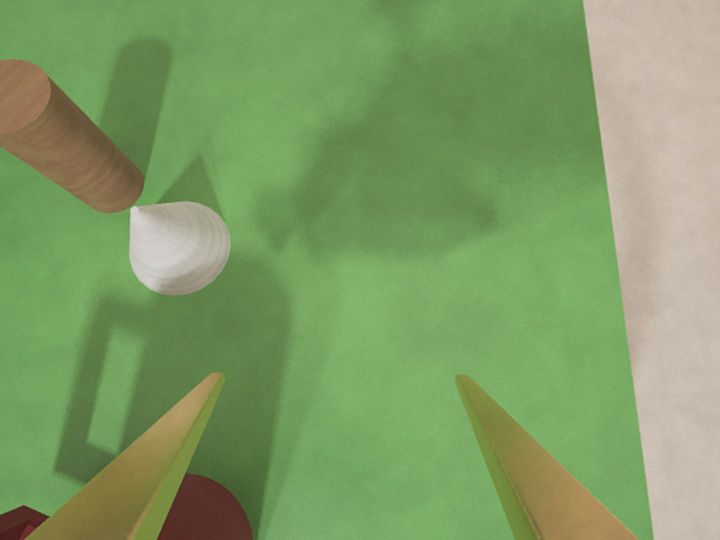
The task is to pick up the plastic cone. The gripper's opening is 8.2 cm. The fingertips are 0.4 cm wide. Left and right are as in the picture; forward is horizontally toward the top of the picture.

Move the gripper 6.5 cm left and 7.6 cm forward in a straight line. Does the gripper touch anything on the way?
No.
